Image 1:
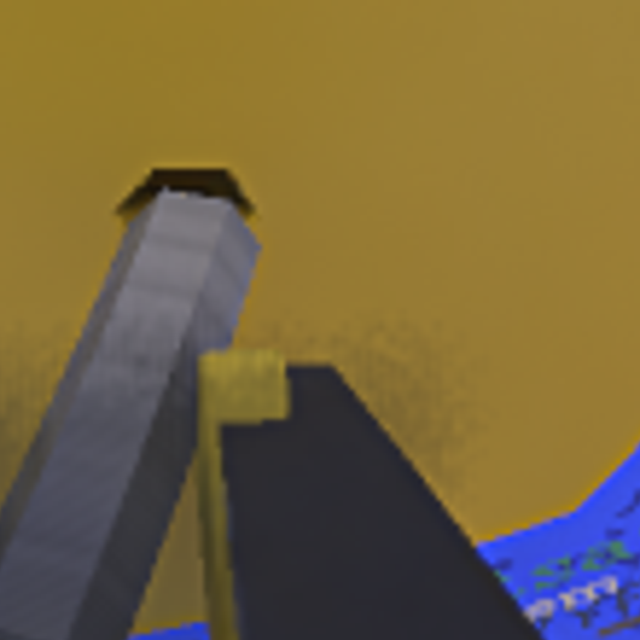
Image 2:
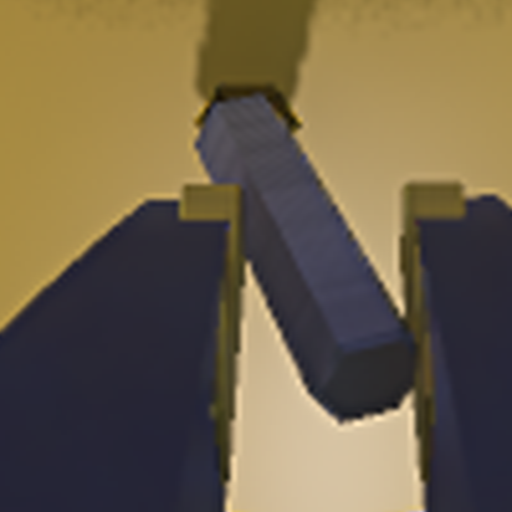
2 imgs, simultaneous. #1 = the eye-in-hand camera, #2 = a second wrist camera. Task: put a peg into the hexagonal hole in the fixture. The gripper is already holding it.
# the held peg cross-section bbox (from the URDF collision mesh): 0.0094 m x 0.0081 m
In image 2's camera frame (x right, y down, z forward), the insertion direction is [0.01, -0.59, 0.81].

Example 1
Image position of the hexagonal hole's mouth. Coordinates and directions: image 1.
[185, 217]
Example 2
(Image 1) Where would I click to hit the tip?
[196, 229]
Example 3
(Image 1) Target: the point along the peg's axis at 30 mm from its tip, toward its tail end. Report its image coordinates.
[56, 585]
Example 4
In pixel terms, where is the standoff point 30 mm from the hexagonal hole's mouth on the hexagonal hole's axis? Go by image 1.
[224, 555]
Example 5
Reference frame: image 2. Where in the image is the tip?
[240, 132]
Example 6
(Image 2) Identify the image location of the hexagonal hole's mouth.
[247, 123]
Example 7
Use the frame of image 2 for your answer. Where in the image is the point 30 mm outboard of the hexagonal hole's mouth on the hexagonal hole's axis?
[229, 359]
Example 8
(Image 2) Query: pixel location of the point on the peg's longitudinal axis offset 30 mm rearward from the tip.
[344, 329]
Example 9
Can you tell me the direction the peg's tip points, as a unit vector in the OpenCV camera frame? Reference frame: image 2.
[-0.30, -0.47, 0.83]
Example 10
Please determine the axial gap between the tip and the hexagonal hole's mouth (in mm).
1 mm
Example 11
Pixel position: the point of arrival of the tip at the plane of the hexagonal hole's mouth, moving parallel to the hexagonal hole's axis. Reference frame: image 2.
[241, 123]
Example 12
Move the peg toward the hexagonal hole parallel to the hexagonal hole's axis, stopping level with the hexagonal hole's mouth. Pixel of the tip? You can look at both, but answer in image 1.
[195, 217]
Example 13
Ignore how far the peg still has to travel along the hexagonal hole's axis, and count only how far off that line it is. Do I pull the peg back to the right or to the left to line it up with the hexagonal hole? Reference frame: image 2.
right
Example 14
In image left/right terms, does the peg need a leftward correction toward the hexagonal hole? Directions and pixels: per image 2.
No
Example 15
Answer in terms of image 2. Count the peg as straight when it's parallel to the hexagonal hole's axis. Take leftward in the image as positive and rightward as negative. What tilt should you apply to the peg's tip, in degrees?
-18°
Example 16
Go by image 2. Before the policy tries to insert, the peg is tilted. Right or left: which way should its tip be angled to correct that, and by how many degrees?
Right, 18 degrees
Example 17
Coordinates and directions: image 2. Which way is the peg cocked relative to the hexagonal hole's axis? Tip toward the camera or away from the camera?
Away
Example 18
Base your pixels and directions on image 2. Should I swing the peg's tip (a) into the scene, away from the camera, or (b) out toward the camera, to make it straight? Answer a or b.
b
